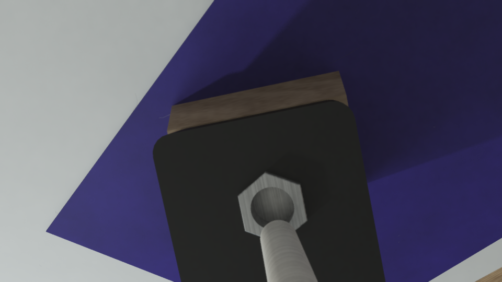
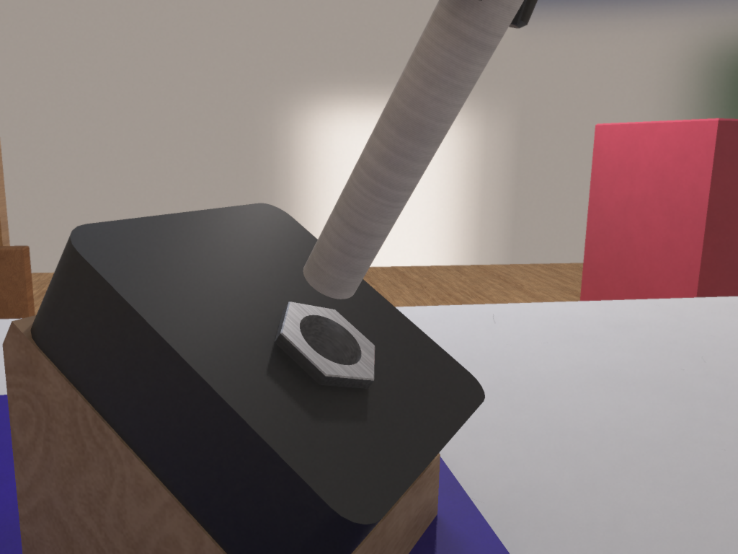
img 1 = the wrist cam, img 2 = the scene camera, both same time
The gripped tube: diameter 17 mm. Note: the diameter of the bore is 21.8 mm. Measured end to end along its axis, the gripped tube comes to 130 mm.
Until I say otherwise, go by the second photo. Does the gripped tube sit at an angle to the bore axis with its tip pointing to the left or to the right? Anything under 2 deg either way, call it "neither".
right
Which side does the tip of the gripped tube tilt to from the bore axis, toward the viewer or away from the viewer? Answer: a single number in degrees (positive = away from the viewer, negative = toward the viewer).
8
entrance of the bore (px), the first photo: [272, 208]
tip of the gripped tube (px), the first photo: [278, 237]
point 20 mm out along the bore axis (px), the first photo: [269, 219]
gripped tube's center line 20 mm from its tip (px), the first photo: [282, 252]
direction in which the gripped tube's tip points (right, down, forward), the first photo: [-0.03, -0.10, 0.99]
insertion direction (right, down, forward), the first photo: [0.12, -0.11, 0.99]
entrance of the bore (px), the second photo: [331, 339]
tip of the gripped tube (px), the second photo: [329, 279]
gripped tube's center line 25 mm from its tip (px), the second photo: [365, 213]
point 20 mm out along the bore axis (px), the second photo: [364, 290]
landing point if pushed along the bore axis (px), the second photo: [303, 318]
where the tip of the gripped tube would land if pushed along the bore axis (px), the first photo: [280, 227]
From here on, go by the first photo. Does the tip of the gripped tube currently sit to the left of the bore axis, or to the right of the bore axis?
right
